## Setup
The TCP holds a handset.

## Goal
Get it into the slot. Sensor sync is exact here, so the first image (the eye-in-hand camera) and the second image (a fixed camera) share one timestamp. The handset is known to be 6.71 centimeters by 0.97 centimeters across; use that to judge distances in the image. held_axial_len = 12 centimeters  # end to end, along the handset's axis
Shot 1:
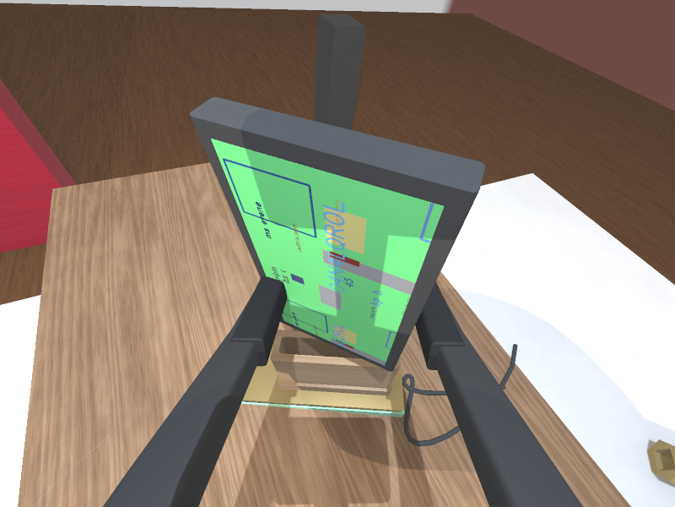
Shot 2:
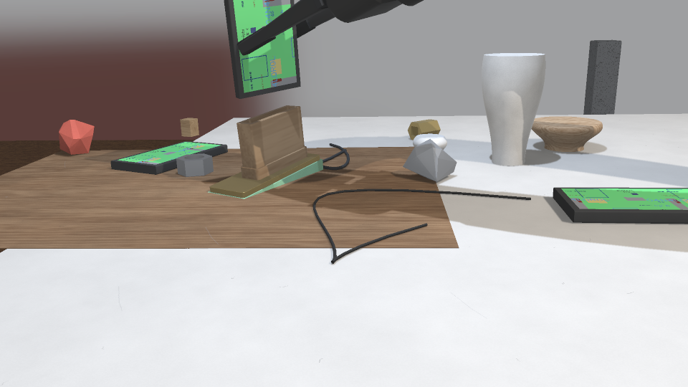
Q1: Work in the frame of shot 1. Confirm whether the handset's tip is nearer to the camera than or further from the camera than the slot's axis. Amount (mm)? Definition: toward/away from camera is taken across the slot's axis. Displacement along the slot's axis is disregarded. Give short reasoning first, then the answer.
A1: Shot 1: leading end at (336, 337), slot at (336, 348)
Shot 2: leading end at (269, 91), slot at (269, 114)
Let g be the gap along the axis, d the offset away from shot 1's camera, and s the offset to the right in shot 1
s ≈ -0.1 mm
In shot 1 it looks 5.5 mm out along the axis: 0.36 g + 0.93 d = 5.5
In shot 2 it looks 21.3 mm out along the axis: 0.98 g + 0.13 d + 0.17 s = 21.3
Solving: g = 22.1 mm, d = -2.6 mm
Answer: 2.6 mm nearer
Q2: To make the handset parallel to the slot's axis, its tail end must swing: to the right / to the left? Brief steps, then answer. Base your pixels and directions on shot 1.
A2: Leading end at (336, 337)
50 mm back along its center line: (333, 292)
If it were straight, that would be at (336, 287)
The difference has a component of 3.4 px to the left
At about 2.46 px/mm, that's 3.4 / 2.46 = 1.4 mm
Its tail end leans asin(1.4 / 50) = 2° that way, so its leading end points to the right
Answer: right
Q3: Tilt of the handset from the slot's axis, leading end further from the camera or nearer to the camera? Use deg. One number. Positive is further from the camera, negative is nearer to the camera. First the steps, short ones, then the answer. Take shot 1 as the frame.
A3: If it were straight, the handset would be seen about 23° from end-on
It's seen about 20° from end-on
Its tail end leans 23 - 20 = 3° nearer to the camera, so its leading end points further from the camera
Answer: 3
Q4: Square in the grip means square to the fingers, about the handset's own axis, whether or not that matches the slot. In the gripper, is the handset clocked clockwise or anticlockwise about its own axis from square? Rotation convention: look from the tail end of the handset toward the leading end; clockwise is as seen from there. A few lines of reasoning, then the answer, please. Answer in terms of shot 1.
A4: Across its leading end, its midline runs from (282, 313) to (395, 363)
Square in the fingers, that would run from (274, 336) to (398, 338)
So it's rolled about 23° clockwise
Answer: clockwise
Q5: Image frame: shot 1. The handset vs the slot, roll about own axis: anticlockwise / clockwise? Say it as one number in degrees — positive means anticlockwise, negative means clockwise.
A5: -21
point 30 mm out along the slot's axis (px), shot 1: (336, 326)
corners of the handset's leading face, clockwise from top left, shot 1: (287, 306), (398, 354), (392, 372), (278, 321)
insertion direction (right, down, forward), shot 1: [-0.02, 0.64, 0.77]
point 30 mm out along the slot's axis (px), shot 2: (266, 83)
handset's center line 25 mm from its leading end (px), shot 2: (266, 65)
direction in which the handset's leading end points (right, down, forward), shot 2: [0.05, 0.92, 0.40]
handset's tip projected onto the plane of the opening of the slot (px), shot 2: (271, 114)
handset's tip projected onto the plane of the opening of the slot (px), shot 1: (336, 352)
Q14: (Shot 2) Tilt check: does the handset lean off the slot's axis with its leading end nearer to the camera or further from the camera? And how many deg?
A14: 3° further
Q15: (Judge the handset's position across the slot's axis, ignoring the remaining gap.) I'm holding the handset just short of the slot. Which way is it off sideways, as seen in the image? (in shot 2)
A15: Right.
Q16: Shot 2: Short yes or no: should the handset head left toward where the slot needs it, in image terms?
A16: Yes
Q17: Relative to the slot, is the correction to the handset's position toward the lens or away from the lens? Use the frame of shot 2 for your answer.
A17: Away from the lens
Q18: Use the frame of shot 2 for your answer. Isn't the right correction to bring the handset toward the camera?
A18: No
